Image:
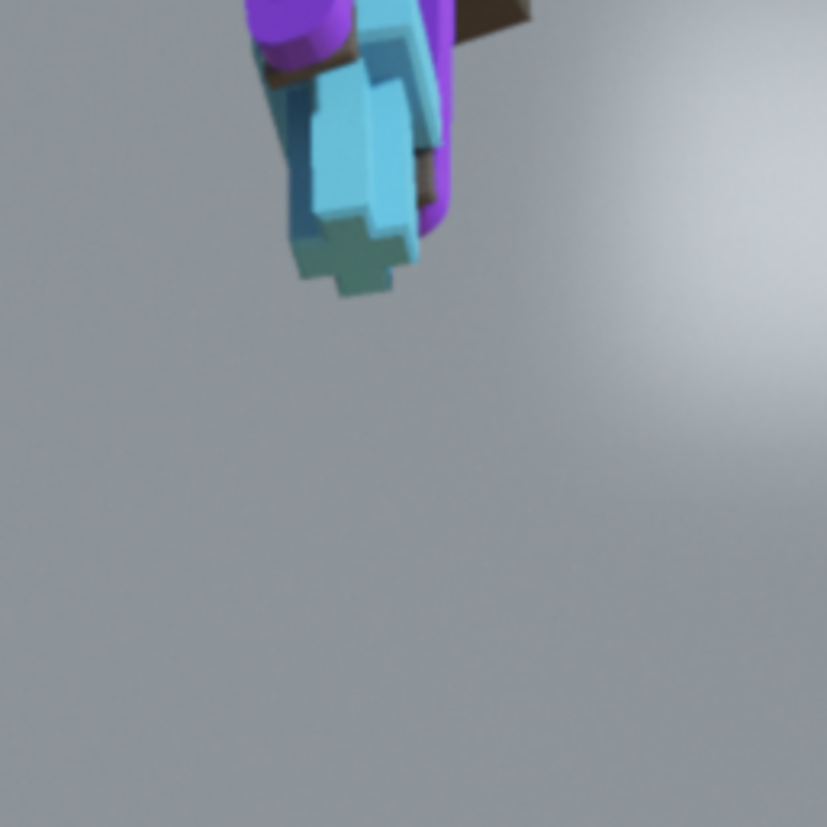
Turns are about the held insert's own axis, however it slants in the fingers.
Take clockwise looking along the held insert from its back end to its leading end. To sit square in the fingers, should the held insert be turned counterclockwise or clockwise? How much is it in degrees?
Clockwise, 12 degrees
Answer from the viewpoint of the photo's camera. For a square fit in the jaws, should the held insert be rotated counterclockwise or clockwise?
Counterclockwise
